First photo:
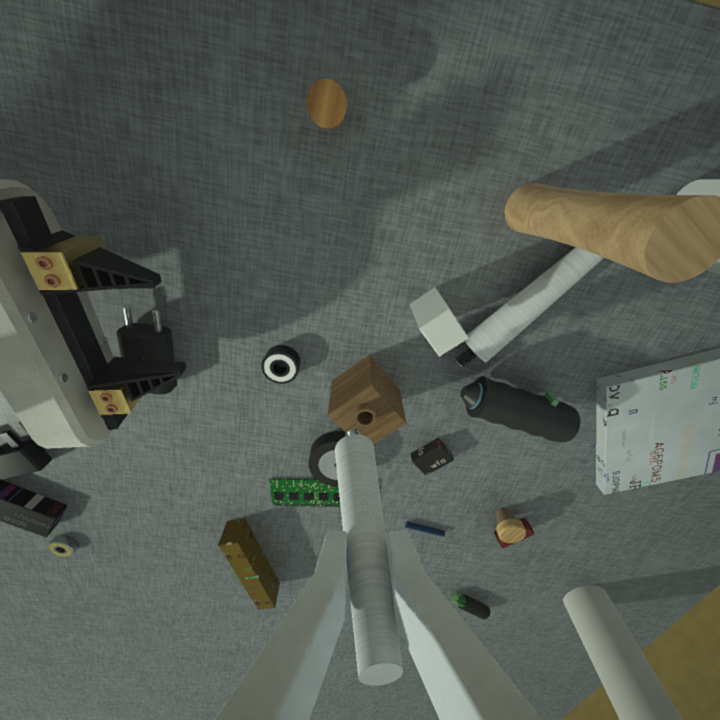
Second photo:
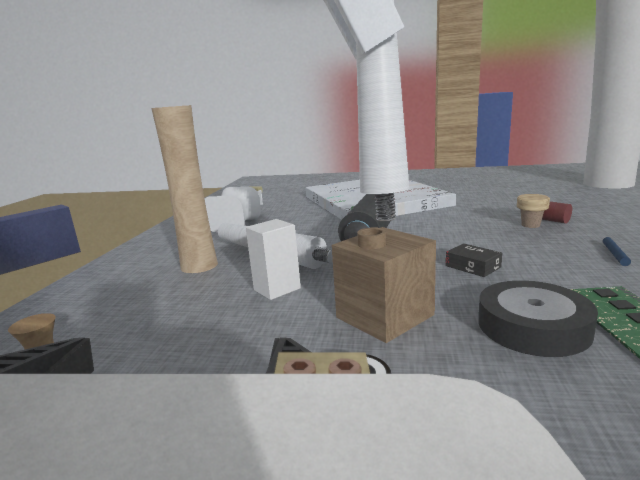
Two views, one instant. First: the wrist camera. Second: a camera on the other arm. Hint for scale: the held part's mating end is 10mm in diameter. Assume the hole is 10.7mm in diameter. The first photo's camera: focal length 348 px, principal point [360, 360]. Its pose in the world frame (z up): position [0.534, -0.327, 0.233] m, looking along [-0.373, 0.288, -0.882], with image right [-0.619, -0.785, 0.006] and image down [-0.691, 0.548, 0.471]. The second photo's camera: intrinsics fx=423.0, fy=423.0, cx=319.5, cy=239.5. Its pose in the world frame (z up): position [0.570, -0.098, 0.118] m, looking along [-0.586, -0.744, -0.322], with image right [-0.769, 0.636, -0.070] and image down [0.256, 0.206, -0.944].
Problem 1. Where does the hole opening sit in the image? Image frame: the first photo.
[365, 418]
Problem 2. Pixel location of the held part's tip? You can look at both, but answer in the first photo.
[352, 434]
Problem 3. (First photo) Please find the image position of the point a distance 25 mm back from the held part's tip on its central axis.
[355, 462]
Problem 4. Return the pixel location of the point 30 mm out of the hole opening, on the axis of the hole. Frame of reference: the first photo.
[366, 450]
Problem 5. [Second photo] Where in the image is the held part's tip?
[386, 219]
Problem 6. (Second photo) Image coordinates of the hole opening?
[371, 231]
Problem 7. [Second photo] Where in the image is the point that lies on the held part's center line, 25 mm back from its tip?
[383, 167]
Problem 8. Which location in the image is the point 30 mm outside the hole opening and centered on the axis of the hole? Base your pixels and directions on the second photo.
[369, 173]
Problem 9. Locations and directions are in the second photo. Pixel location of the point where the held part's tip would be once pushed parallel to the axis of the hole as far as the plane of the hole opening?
[386, 235]
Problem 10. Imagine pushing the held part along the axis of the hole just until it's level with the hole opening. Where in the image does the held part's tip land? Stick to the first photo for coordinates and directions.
[352, 425]
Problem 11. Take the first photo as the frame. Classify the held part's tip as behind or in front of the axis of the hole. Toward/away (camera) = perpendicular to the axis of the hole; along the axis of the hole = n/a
Behind
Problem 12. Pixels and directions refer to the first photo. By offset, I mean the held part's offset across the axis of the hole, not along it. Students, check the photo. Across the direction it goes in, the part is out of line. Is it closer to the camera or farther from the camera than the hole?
Farther
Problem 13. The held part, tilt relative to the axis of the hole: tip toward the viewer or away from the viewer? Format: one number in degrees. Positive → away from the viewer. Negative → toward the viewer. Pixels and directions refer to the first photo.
1
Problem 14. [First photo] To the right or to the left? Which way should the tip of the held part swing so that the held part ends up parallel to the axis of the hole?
Right
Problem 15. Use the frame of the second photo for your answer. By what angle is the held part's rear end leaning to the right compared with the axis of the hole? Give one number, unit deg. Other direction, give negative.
-2
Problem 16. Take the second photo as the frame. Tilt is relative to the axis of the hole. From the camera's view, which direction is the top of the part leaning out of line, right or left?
Left
